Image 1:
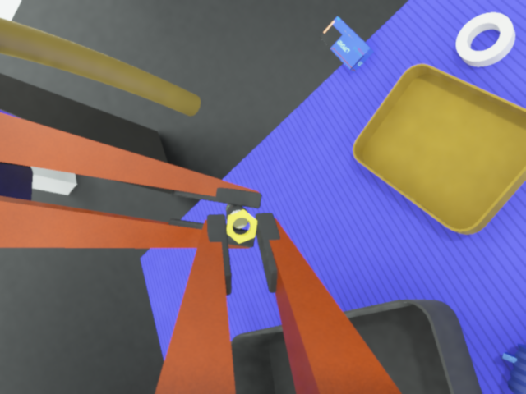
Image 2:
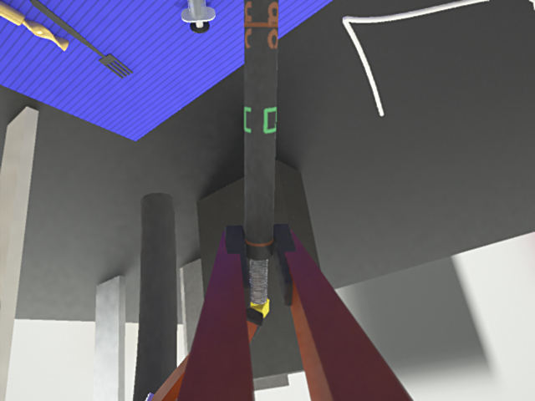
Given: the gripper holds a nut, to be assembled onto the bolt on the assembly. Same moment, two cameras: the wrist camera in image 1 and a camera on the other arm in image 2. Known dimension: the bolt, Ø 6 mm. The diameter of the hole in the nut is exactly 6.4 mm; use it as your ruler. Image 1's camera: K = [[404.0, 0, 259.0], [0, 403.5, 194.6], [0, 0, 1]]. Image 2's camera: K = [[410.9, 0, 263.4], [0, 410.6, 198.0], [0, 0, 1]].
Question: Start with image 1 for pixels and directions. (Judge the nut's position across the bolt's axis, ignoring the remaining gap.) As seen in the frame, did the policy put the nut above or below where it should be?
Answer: Below
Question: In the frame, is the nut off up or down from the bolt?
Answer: down
